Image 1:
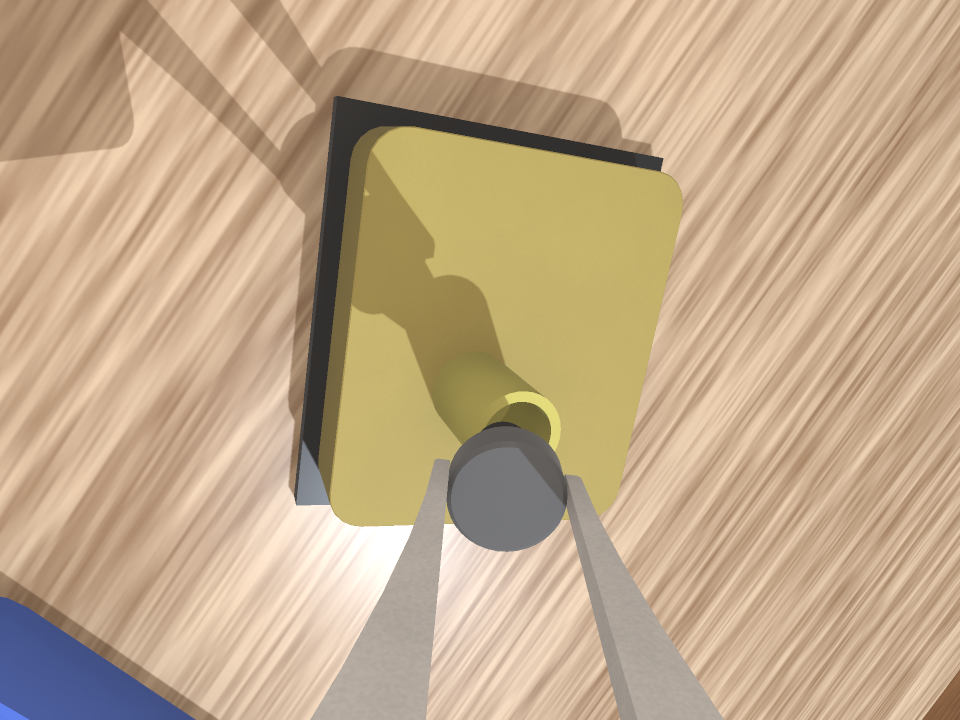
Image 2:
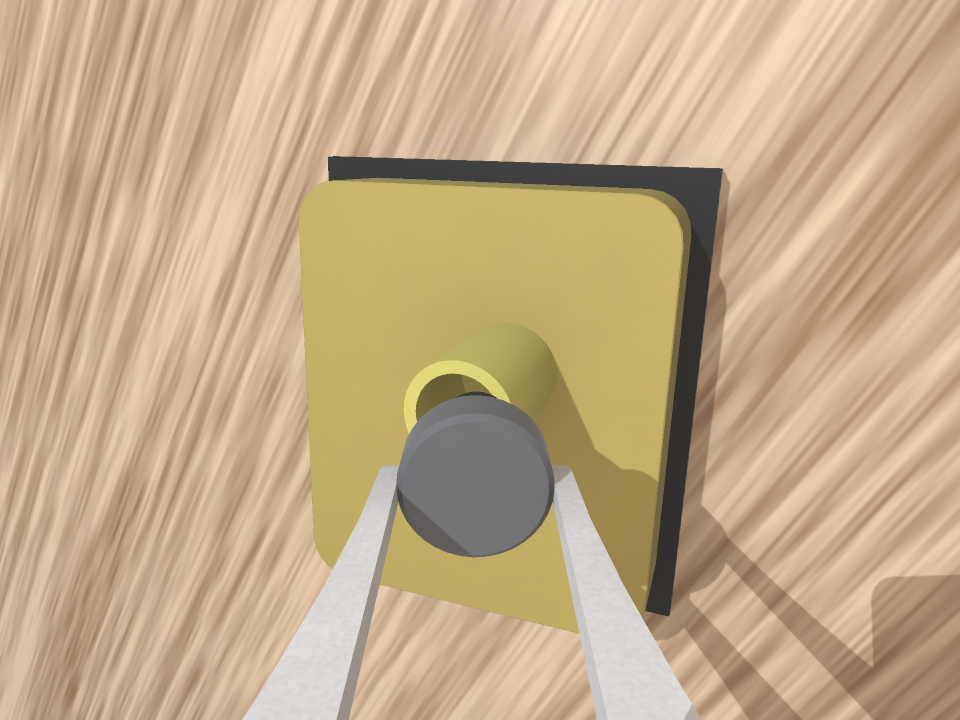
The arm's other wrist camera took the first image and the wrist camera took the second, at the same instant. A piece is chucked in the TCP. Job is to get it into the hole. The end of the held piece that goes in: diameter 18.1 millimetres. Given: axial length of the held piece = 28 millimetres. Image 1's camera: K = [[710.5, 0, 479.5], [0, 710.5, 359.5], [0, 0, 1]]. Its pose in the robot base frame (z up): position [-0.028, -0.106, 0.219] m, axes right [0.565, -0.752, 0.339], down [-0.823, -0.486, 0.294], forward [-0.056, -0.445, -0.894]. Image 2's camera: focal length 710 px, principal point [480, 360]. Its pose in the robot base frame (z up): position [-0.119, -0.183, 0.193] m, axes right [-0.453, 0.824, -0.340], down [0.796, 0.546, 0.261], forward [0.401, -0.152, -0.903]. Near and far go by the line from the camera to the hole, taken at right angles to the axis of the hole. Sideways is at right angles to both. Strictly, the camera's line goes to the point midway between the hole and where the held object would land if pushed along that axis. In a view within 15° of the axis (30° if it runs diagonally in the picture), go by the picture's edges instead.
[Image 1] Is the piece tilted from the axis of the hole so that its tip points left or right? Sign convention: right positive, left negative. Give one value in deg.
13

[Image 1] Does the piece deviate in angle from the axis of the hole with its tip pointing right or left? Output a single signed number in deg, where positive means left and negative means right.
-13

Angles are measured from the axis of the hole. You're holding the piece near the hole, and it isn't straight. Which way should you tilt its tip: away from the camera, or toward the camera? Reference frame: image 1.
toward

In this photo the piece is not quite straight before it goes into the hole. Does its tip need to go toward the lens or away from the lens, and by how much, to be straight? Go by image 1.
Toward the lens, 15°
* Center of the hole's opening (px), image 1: [517, 436]
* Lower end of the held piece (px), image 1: [502, 448]
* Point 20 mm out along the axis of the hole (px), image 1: [550, 471]
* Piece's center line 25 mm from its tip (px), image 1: [506, 493]
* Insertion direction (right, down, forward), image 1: [-0.34, -0.29, 0.89]
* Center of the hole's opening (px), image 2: [457, 417]
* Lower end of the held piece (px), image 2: [476, 424]
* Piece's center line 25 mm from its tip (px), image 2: [475, 482]
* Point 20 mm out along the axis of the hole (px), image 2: [416, 455]
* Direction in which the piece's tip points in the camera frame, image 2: [0.00, -0.28, 0.96]
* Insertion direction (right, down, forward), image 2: [0.34, -0.26, 0.90]
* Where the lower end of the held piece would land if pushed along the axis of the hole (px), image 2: [484, 416]
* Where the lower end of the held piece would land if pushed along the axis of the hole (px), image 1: [495, 440]
